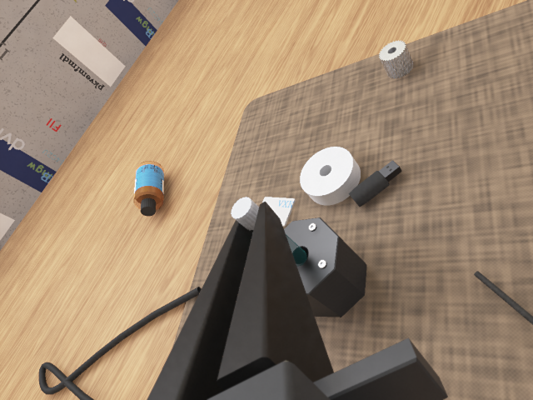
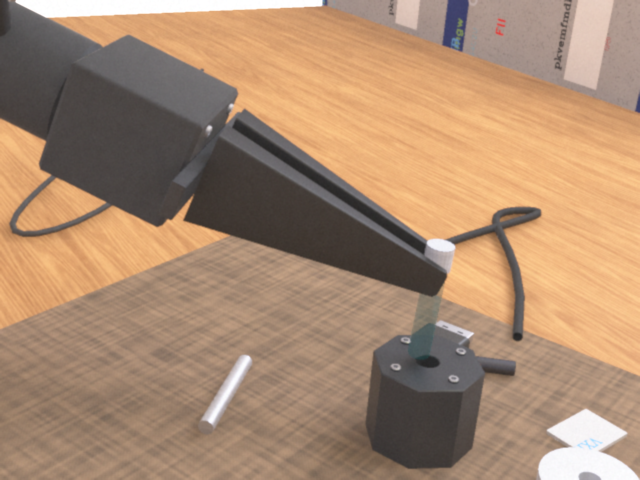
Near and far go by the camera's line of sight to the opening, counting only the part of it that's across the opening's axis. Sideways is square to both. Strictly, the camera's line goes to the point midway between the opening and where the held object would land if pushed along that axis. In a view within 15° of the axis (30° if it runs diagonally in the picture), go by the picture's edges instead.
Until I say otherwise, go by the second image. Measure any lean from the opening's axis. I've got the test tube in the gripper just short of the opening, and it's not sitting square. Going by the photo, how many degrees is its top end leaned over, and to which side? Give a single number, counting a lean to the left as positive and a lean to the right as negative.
-4°
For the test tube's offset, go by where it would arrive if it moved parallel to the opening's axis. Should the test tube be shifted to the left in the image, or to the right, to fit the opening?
It should be shifted to the right.
